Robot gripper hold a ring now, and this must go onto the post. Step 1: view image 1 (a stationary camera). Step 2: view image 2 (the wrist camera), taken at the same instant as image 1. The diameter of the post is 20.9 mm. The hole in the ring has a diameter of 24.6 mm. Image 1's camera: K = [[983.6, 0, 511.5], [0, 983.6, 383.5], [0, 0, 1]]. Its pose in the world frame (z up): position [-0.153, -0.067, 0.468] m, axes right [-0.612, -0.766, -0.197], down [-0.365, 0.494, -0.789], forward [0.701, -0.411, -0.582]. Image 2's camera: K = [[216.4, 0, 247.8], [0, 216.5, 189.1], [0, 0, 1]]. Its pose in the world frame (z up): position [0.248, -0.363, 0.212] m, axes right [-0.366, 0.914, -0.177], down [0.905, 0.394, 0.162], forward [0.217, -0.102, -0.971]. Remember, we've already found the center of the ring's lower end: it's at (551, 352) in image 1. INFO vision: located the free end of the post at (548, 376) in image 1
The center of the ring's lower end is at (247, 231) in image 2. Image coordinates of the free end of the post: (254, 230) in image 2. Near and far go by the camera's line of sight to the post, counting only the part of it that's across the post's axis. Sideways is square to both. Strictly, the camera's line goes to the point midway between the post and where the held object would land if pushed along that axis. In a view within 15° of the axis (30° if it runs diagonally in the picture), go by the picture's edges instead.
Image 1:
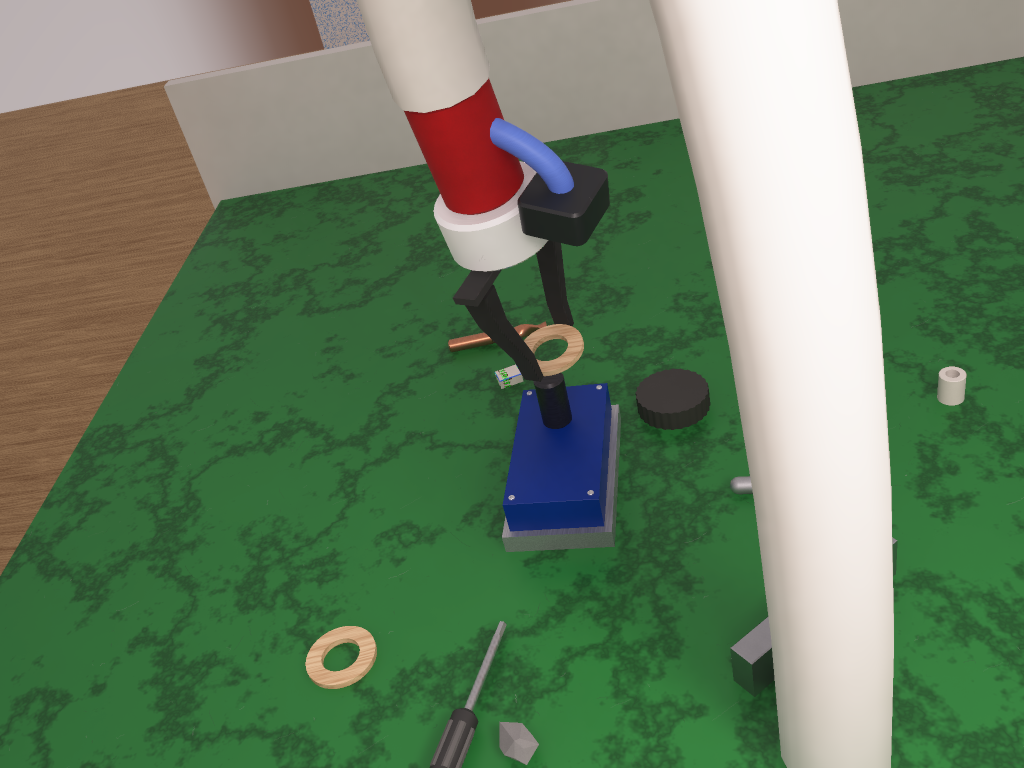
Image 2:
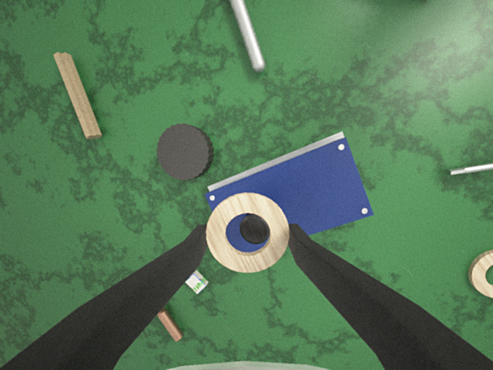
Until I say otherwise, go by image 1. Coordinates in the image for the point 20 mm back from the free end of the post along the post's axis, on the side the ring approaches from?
(542, 353)
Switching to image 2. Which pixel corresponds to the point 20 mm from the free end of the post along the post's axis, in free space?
(249, 242)
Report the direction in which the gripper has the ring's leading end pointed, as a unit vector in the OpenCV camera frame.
[0.00, -0.19, 0.98]
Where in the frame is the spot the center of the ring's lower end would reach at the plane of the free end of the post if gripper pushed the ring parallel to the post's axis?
(253, 220)
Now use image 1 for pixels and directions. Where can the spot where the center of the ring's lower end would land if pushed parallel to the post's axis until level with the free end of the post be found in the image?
(557, 378)
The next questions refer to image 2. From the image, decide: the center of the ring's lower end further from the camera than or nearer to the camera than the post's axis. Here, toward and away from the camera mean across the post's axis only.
Nearer
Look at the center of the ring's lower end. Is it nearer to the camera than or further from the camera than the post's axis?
Nearer
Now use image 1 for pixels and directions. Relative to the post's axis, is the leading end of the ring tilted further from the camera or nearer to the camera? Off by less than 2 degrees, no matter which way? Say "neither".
Further
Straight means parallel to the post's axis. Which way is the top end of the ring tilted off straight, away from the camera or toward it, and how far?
Toward the camera, 8 degrees
